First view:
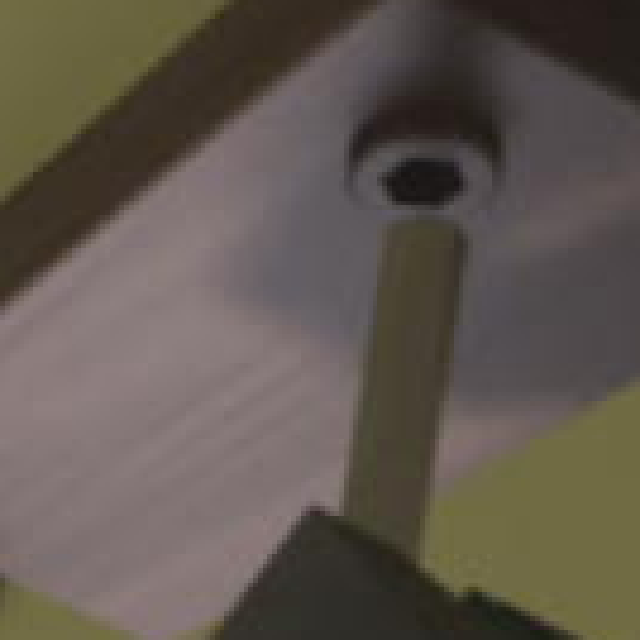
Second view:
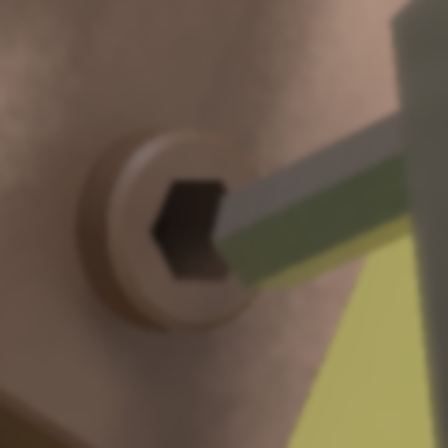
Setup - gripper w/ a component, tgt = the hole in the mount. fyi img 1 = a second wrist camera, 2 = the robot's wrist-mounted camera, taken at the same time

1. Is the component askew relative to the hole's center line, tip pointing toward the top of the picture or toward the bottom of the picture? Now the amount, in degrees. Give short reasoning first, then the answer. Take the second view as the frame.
Tip at [252, 244]
10 mm back along its center line: [429, 161]
If it were straight, that would be at [434, 250]
The difference has a component of 89.6 px toward the top of the picture
At about 28.26 px/mm, that's 89.6 / 28.26 = 3.2 mm
Its back end leans asin(3.2 / 10) = 19° that way, so its tip points toward the bottom of the picture
So: 19 degrees down
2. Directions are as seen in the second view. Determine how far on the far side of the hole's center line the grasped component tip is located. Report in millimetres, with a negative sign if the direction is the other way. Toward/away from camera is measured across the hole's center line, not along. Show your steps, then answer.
The second view: tip at [252, 244], hole at [198, 230]
The first view: tip at [428, 228], hole at [423, 183]
Let g be the gap along the axis, d the offset away from the second view's camera, and s the offset downward in the second view
s ≈ 0.5 mm
In the second view it looks 2.0 mm out along the axis: 0.61 g + 0.8 d = 2.0
In the first view it looks 2.4 mm out along the axis: 0.75 g - 0.14 d - 0.64 s = 2.4
Solving: g = 3.6 mm, d = -0.2 mm
So: -0.2
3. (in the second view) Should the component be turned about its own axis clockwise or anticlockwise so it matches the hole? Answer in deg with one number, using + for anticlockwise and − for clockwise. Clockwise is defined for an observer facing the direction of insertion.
1
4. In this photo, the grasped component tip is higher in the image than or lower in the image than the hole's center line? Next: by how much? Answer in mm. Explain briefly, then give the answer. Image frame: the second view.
Tip at [252, 244], hole at [198, 230]
Gap along the axis ≈ 3.6 mm
Pushed straight in, it lands at [193, 242]
Its miss has a component of 12.2 px toward the bottom of the picture
Scale that way ≈ 26.01 px/mm
Offset = 12.2 / 26.01 = 0.5 mm
So: 0.5 mm lower
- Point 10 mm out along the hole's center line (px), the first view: [415, 327]
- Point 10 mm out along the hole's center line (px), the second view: [372, 235]
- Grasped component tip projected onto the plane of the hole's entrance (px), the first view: [430, 178]
